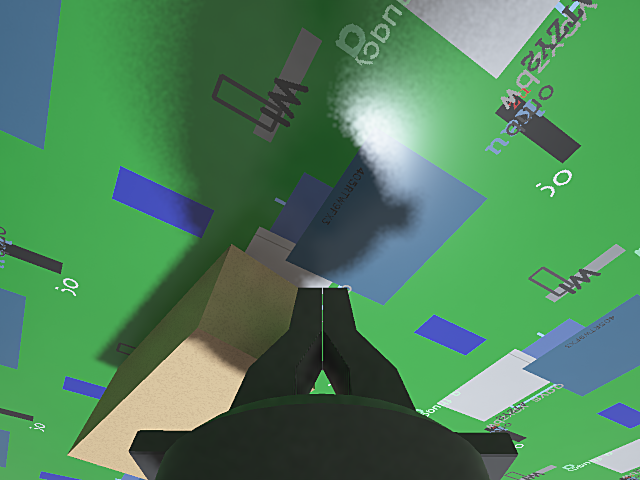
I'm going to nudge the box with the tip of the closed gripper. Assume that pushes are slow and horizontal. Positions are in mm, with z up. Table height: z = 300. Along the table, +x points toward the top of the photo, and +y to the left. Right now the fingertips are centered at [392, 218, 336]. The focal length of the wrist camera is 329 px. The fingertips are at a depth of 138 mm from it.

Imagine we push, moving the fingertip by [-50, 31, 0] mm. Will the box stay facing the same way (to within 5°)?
No
